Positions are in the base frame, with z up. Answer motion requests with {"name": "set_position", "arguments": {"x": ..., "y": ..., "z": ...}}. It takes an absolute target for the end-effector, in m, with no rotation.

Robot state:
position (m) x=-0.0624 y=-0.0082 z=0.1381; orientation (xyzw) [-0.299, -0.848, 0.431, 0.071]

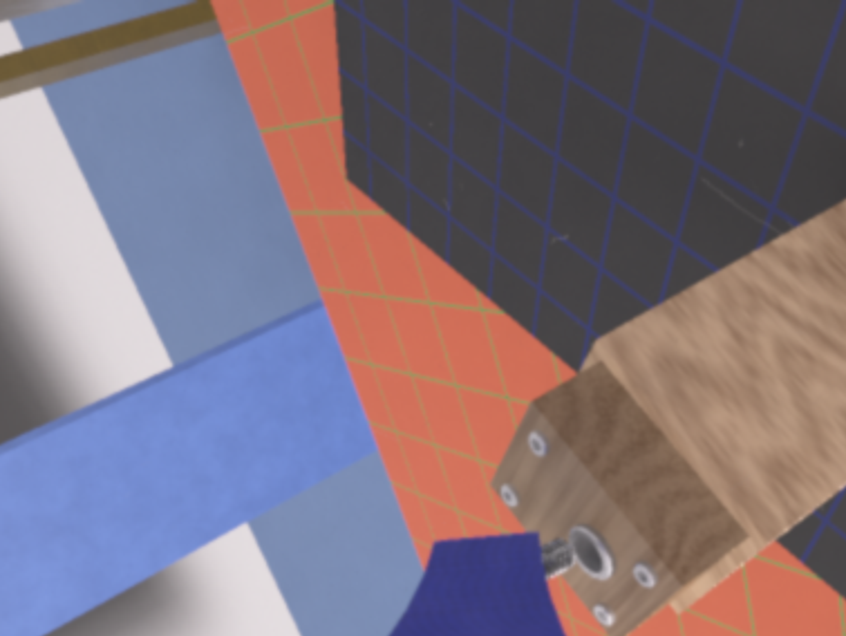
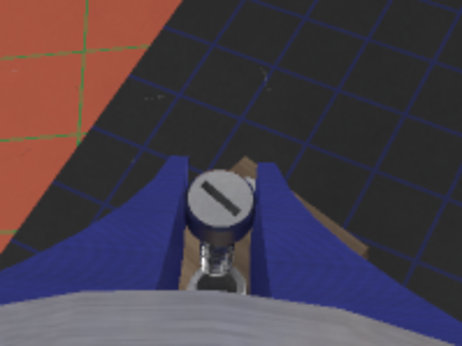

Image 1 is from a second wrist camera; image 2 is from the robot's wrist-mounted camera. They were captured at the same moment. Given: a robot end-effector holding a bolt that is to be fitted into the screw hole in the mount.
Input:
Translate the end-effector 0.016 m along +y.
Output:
{"name": "set_position", "arguments": {"x": -0.0624, "y": 0.0078, "z": 0.1381}}
